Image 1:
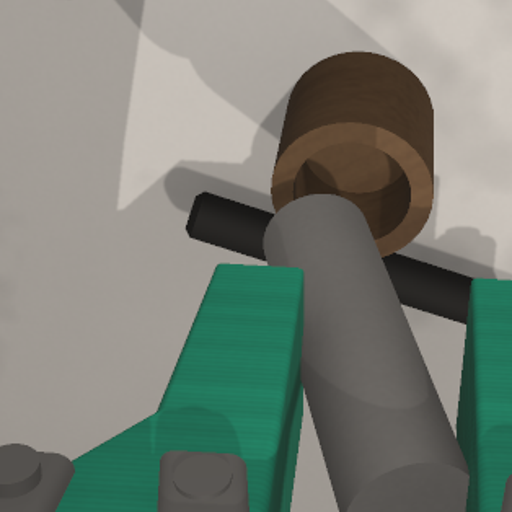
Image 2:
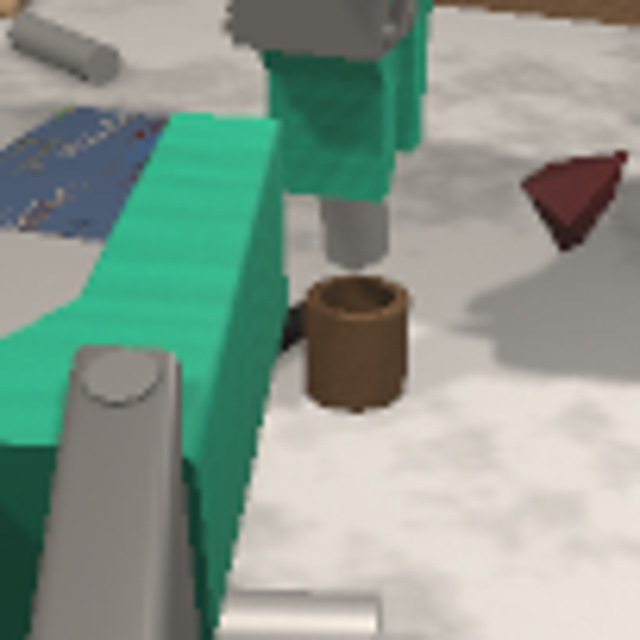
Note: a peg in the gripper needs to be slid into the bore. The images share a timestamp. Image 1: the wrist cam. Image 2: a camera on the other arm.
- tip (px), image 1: x=315, y=238
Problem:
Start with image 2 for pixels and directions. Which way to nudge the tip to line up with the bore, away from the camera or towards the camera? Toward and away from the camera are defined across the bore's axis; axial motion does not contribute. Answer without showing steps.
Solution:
towards
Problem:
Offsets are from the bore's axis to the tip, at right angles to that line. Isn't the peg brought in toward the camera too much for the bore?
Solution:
No
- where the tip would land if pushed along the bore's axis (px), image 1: x=321, y=201
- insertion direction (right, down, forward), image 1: [0.03, -0.57, 0.82]
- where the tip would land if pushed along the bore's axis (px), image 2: x=355, y=287
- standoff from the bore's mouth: 8.4 mm
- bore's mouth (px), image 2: x=357, y=296
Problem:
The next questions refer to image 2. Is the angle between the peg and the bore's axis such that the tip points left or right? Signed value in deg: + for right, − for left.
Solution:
5
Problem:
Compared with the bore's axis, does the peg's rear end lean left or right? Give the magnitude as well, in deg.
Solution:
left, 5°
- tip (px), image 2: x=356, y=248
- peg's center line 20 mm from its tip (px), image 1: x=352, y=343
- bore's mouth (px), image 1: x=352, y=194
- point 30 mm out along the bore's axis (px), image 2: x=362, y=151
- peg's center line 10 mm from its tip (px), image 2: x=354, y=207
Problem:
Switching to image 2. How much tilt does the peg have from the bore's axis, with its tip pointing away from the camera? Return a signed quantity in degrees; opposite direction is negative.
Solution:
15
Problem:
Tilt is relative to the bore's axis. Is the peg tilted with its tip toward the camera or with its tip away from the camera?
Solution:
It's tilted 15° with its tip away from the camera.
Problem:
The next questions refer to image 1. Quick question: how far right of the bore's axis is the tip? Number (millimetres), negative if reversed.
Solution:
-3.7
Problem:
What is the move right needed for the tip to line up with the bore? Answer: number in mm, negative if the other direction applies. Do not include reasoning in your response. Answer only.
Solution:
3.7
